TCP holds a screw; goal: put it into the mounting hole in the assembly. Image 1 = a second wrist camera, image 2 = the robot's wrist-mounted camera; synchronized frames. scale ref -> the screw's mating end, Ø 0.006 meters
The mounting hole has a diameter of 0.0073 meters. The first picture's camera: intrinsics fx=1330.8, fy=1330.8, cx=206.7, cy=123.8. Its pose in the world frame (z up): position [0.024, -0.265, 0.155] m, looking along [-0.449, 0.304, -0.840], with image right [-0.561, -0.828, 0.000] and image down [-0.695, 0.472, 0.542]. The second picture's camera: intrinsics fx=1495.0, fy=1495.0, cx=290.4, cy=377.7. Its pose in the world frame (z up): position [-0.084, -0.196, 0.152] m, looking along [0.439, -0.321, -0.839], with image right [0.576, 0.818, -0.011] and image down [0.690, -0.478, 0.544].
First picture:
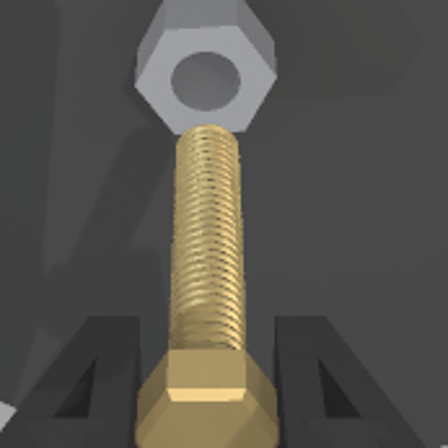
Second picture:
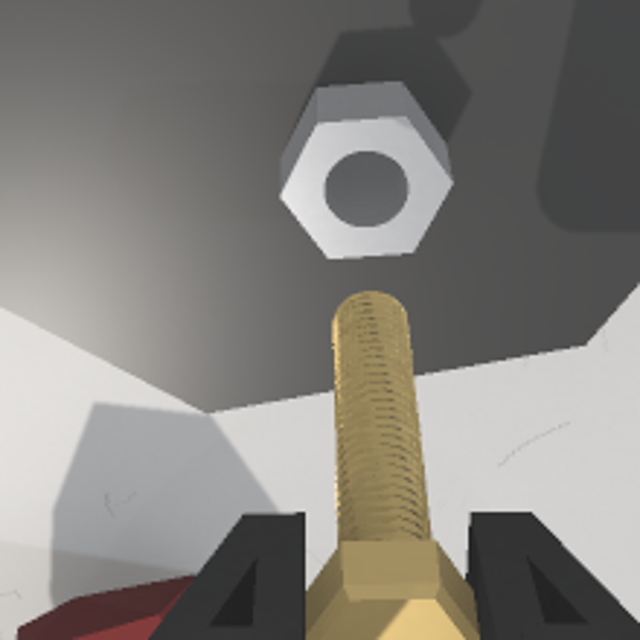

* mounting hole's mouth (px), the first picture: [205, 81]
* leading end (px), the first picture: [207, 148]
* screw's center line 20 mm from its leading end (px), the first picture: [207, 288]
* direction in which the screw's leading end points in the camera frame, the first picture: [0.00, -0.54, 0.84]
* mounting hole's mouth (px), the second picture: [366, 189]
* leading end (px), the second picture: [370, 322]
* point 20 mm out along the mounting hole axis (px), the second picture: [374, 307]
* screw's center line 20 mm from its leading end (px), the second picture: [380, 477]
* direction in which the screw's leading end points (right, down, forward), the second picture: [0.01, -0.54, 0.84]
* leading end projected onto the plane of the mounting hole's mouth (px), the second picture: [363, 221]
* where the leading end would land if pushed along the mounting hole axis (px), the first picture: [207, 56]
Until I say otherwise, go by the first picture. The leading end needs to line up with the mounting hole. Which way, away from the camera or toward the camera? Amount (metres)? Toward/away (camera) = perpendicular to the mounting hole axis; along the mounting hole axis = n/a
away, 0.0030 m
